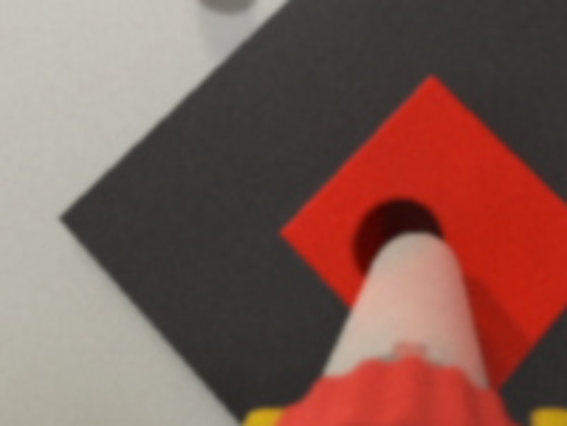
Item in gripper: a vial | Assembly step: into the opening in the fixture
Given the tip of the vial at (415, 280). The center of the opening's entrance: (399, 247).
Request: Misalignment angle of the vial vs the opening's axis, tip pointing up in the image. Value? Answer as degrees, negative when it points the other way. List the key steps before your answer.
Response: Tip at (415, 280)
50 mm back along its center line: (408, 352)
If it were straight, that would be at (386, 351)
The difference has a component of 0.8 px down in the image
At about 8.02 px/mm, that's 0.8 / 8.02 = 0.1 mm
Its rear end leans asin(0.1 / 50) = 0° that way
Answer: 0
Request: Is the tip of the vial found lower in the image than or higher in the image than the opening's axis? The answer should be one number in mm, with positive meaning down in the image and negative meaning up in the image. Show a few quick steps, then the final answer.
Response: Tip at (415, 280), opening at (399, 247)
Gap along the axis ≈ 10.4 mm
Pushed straight in, it lands at (419, 271)
Its miss has a component of 24.3 px down in the image
Scale that way ≈ 4.76 px/mm
Offset = 24.3 / 4.76 = 5.1 mm
Answer: 5.1
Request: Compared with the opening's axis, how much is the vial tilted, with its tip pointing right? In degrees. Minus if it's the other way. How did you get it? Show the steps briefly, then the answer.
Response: Tip at (415, 280)
50 mm back along its center line: (408, 352)
If it were straight, that would be at (386, 351)
The difference has a component of 22.5 px right
At about 7.29 px/mm, that's 22.5 / 7.29 = 3.1 mm
Its rear end leans asin(3.1 / 50) = 4° that way, so its tip points left
Answer: -4
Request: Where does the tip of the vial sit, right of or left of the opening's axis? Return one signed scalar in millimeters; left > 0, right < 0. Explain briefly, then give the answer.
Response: Tip at (415, 280), opening at (399, 247)
Gap along the axis ≈ 10.4 mm
Pushed straight in, it lands at (419, 271)
Its miss has a component of 21.0 px right
Scale that way ≈ 4.46 px/mm
Offset = 21.0 / 4.46 = 4.7 mm
Answer: -4.7
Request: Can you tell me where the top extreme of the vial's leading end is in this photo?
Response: (416, 237)
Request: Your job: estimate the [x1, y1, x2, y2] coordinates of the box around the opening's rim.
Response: [353, 200, 443, 296]
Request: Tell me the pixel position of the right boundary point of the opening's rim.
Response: (444, 247)
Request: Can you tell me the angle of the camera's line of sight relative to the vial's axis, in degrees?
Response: 10
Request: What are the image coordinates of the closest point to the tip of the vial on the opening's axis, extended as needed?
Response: (393, 254)
